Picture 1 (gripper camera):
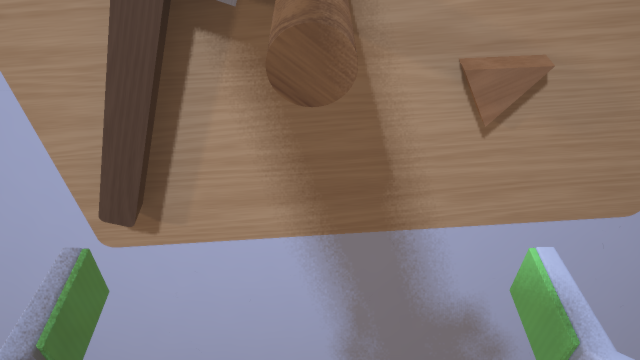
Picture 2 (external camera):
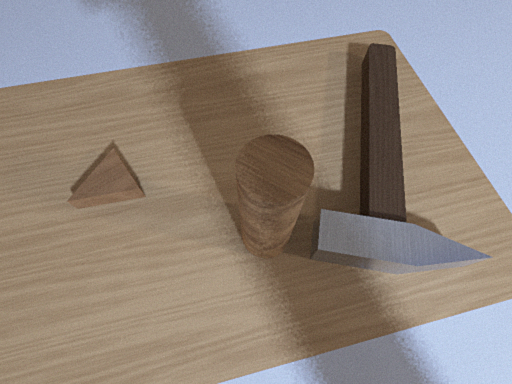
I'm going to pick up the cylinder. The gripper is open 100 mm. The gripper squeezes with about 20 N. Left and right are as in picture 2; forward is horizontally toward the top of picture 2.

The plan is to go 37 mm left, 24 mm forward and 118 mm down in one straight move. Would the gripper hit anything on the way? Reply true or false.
false
